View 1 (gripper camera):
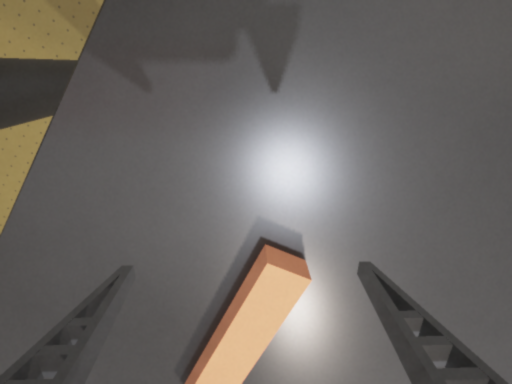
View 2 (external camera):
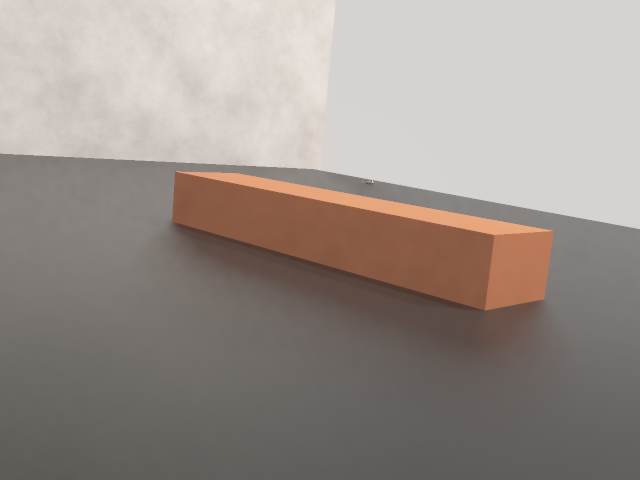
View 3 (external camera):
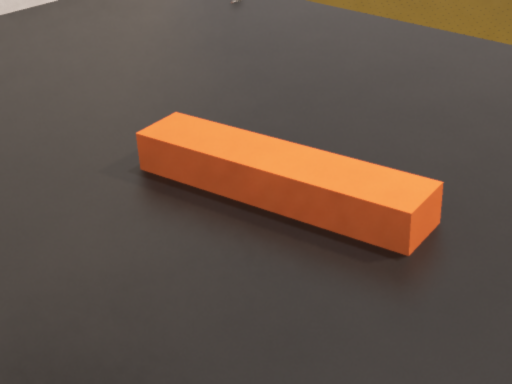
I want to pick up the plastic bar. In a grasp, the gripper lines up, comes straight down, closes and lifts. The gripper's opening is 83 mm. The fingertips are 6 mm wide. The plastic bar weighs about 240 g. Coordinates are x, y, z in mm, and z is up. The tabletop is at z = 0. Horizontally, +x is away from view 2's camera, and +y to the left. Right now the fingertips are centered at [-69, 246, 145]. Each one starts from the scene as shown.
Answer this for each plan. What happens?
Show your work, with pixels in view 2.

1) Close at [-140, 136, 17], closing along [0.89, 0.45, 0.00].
Open fingertips: [178, 197] and [231, 221]
Their height above the table: 17 mm
Way in: clear.
Between the pads: nothing. They close 7 mm to the side of it.
Answer: The fingers miss it, and close on air.

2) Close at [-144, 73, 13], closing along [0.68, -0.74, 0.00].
Open fingertips: [262, 229] and [385, 225]
Their height above the table: 13 mm
Way in: clear.
The fingers overlap it by 16 mm from their tips.
Width at the pads: 43 mm
Once gripped, the pads press on it head-on.
Weight: about 240 g
Center of mass: [330, 225], 1 mm horizontally from the middle of where it's gripped
The pads can hold that.
Answer: It's held firmly, and lifts cleanly.

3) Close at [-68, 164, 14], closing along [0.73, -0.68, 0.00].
Open fingertips: [112, 194] and [228, 193]
Their height above the table: 14 mm
Way in: clear.
Between the pads: nothing. They close 9 mm to the side of it.
Answer: The fingers miss it, and close on air.

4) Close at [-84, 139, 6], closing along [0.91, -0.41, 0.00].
Open fingertips: [168, 220] and [247, 210]
Their height above the table: 6 mm
Way in: clear.
The fingers overlap it by 23 mm from their tips.
Width at the pads: 49 mm
Once gripped, the pads press on it about 20° from head-on.
Weight: about 240 g
Center of mass: [330, 225], 93 mm horizontally from the middle of where it's gripped
That's more twist than the pads can resist.
Answer: It swings in the fingers, since they grip too far from its center of mass.

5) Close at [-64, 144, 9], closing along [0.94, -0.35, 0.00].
Open fingertips: [171, 210] and [239, 200]
Their height above the table: 9 mm
Way in: clear.
The fingers overlap it by 20 mm from their tips.
They meet a corner or a slope.
That's too steep for friction to hold.
Answer: It slips out as the fingers close.

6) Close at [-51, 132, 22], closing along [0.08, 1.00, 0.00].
Open fingertips: [166, 177] and [300, 190]
Their height above the table: 22 mm
Way in: clear.
The fingers overlap it by 7 mm from their tips.
They only catch its edge, so the first finger pushes it aside.
Answer: A finger catches its edge, and pushes it aside.
